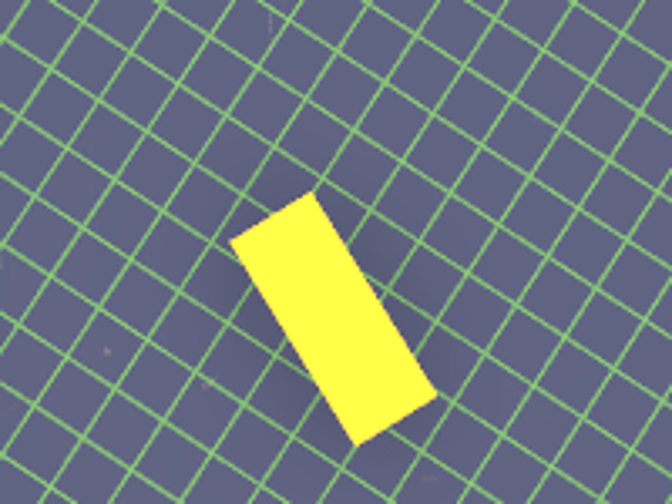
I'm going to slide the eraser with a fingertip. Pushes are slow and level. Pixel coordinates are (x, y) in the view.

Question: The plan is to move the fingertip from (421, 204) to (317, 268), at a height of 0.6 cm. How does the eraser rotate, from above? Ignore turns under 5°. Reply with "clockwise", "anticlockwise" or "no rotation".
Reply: anticlockwise
